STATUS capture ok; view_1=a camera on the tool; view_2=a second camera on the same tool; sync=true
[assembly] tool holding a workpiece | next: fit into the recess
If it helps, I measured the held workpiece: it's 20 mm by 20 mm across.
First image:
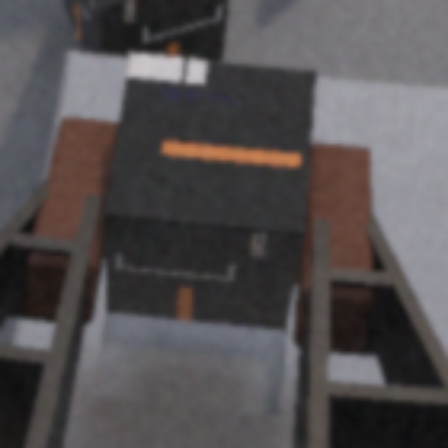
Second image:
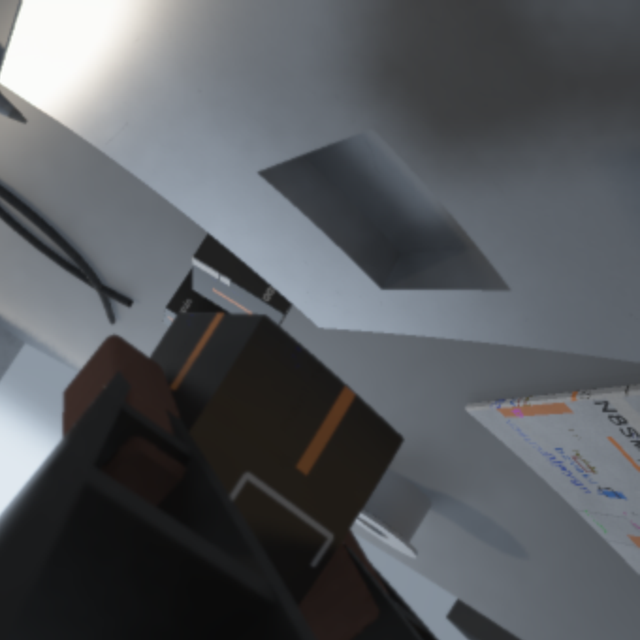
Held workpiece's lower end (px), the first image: (205, 245)
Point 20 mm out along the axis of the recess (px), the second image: (290, 374)
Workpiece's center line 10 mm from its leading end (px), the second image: (236, 450)
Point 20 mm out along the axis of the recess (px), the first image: (204, 252)
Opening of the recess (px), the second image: (379, 223)
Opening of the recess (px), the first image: (196, 324)
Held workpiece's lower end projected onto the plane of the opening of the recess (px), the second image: (372, 225)
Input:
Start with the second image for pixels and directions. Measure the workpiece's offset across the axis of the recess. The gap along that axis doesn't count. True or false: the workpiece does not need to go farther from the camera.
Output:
True
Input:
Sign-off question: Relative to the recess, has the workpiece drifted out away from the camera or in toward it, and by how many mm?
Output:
Out away from the camera, 1.1 mm
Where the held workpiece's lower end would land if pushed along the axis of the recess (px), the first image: (197, 314)
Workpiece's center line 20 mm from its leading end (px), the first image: (212, 158)
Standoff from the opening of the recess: 19.5 mm
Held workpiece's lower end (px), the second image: (287, 368)
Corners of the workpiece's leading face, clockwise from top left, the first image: (129, 162), (298, 178), (285, 331), (106, 313)
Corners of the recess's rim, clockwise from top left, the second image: (256, 172), (372, 129), (511, 291), (381, 289)
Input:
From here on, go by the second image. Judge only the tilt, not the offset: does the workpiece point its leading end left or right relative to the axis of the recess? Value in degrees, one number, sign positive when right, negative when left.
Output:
-1
